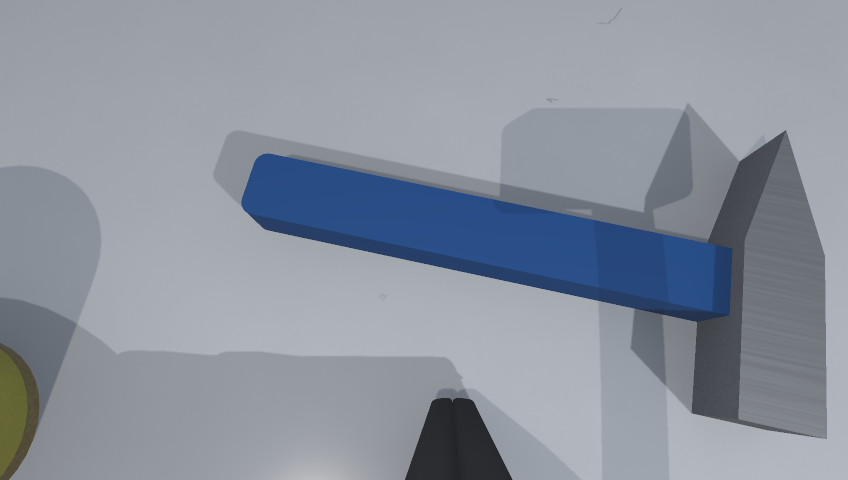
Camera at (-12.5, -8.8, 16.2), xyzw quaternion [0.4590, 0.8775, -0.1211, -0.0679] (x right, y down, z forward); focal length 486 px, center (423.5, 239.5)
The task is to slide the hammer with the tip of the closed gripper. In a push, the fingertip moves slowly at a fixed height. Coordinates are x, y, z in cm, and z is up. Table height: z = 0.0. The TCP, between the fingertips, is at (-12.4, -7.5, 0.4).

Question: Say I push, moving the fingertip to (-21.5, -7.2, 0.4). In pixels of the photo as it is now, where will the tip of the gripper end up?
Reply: (603, 186)

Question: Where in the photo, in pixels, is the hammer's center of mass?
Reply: (728, 295)

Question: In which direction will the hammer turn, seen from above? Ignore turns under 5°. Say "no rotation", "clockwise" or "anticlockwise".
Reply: clockwise

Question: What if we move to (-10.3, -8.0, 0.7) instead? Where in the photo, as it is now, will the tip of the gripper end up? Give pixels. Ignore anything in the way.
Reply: (398, 456)
